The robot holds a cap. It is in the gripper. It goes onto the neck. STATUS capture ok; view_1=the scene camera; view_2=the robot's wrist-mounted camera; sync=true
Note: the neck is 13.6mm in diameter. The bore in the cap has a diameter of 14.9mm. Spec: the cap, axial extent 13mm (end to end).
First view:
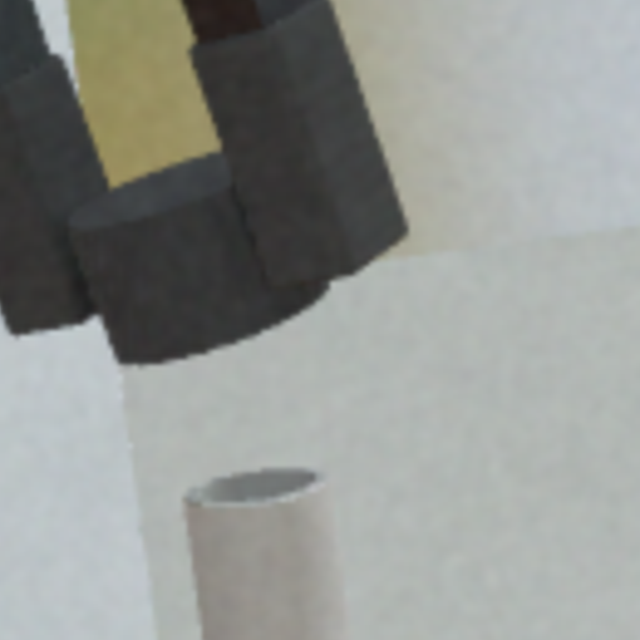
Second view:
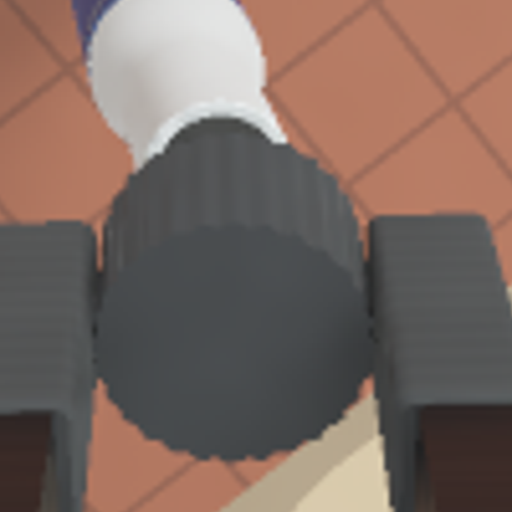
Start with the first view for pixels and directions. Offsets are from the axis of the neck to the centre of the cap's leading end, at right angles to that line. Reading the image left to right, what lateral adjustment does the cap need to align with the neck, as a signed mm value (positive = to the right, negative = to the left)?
+1.0 mm
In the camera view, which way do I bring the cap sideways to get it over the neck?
To the right
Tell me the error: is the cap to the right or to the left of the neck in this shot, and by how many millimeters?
To the left, 1.0 millimeters
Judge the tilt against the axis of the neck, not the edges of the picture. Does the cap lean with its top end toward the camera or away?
toward
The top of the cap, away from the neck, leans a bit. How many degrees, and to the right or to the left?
12° to the left
